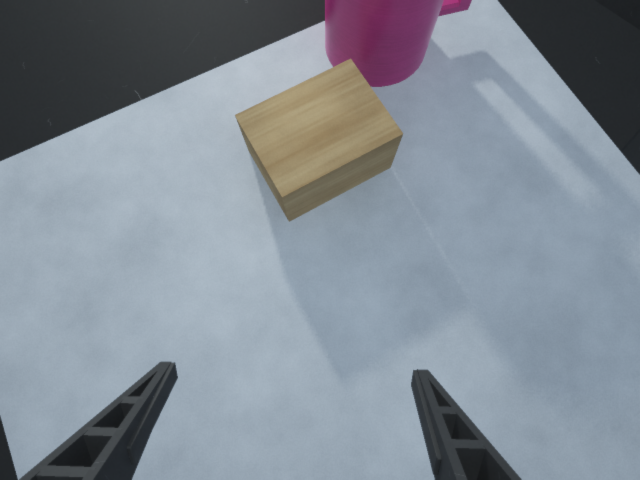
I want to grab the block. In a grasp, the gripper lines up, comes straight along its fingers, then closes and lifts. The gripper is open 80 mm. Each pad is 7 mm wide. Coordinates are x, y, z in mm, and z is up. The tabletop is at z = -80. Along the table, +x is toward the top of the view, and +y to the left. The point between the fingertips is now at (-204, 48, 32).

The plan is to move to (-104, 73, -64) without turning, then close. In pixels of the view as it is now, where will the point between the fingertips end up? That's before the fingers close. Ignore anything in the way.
(270, 200)

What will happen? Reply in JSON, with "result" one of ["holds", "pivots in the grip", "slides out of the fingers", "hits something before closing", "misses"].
{"result": "slides out of the fingers"}
